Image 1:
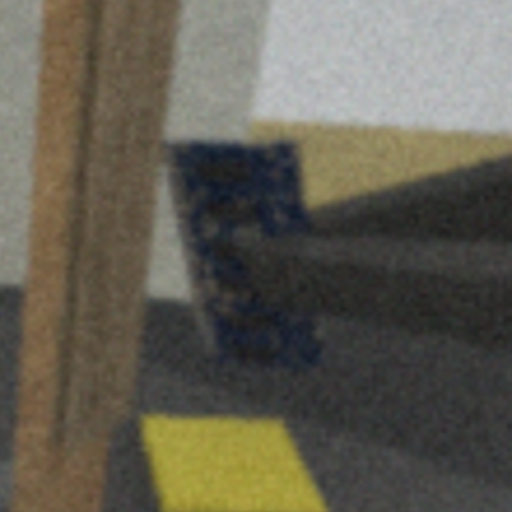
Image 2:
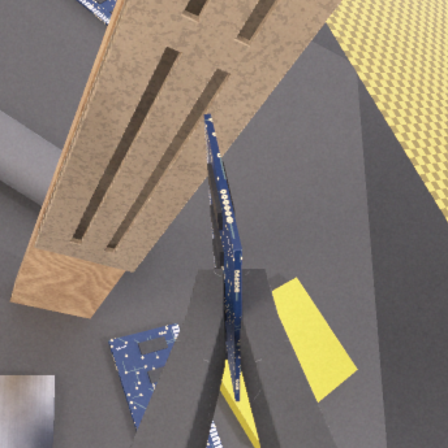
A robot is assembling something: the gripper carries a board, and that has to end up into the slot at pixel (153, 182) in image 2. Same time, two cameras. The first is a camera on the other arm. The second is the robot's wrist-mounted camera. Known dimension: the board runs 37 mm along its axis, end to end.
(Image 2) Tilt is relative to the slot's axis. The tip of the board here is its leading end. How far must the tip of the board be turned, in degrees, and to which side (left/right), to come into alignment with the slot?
11 degrees, right
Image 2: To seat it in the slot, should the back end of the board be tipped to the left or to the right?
left
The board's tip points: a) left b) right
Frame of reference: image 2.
a
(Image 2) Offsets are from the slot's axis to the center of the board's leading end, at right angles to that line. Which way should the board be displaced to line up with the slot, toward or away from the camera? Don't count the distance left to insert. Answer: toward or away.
toward
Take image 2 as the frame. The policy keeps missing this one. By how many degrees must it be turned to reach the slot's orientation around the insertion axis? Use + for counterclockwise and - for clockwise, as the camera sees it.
-28°
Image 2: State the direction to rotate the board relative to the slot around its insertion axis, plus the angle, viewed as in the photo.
clockwise, 28°
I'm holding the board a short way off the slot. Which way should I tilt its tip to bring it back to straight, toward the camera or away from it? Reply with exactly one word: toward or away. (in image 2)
toward
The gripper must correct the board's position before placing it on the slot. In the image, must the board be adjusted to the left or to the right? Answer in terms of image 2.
To the left
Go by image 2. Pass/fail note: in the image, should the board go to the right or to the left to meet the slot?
To the left
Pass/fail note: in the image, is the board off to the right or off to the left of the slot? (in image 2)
Off to the right
